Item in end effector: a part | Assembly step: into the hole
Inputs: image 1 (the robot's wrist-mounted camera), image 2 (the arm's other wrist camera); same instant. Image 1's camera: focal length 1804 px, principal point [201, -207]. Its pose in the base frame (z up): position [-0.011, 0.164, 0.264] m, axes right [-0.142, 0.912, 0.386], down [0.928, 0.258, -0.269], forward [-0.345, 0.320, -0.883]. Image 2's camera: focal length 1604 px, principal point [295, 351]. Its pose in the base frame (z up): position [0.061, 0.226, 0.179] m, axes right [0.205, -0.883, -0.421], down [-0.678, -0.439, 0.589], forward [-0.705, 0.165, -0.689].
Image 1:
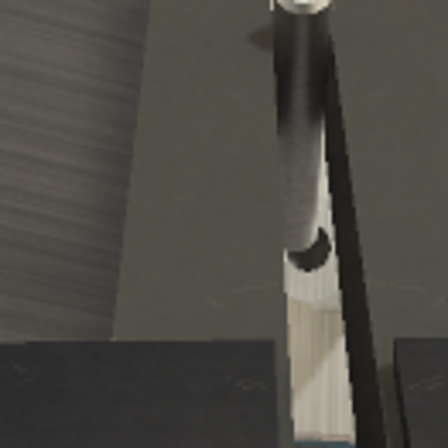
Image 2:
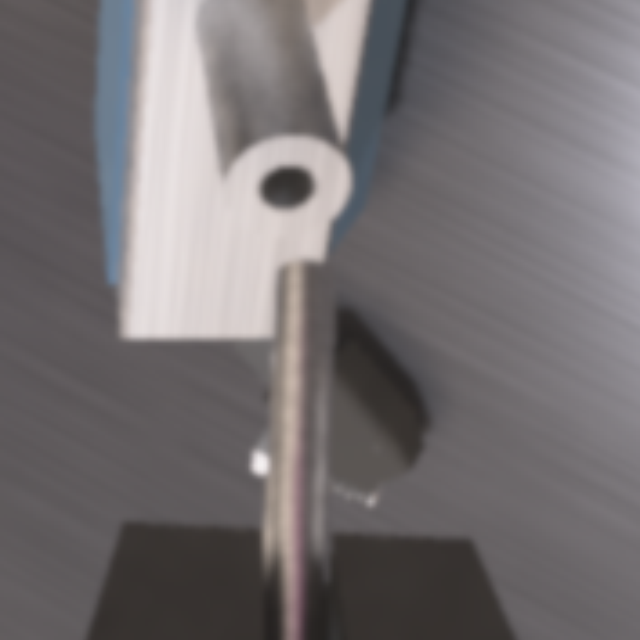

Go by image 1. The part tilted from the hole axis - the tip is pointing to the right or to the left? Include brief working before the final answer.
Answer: Tip at [293, 231]
50 mm back along its center line: [301, 24]
If it were straight, that would be at [220, 179]
The difference has a component of 79.2 px to the right
At about 10.93 px/mm, that's 79.2 / 10.93 = 7.2 mm
Its back end leans asin(7.2 / 50) = 8° that way, so its tip points to the left
So: left

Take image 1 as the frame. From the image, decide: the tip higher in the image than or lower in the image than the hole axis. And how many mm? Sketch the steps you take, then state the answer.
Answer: Tip at [293, 231], hole at [307, 247]
Gap along the axis ≈ 11.0 mm
Pushed straight in, it lands at [305, 240]
Its miss has a component of 7.2 px toward the top of the picture
Scale that way ≈ 8.59 px/mm
Offset = 7.2 / 8.59 = 0.8 mm
So: higher, 0.8 mm

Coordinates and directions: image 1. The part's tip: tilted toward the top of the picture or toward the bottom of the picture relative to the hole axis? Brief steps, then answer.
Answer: Tip at [293, 231]
50 mm back along its center line: [301, 24]
If it were straight, that would be at [220, 179]
The difference has a component of 156.7 px toward the top of the picture
At about 11.14 px/mm, that's 156.7 / 11.14 = 14.1 mm
Its back end leans asin(14.1 / 50) = 16° that way, so its tip points toward the bottom of the picture
So: down
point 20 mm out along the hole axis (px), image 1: [285, 231]
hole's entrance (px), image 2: [287, 187]
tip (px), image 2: [305, 269]
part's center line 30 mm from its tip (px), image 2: [294, 573]
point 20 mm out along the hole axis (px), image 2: [317, 329]
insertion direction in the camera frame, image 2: [-0.14, -0.70, 0.70]
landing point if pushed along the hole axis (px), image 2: [289, 194]
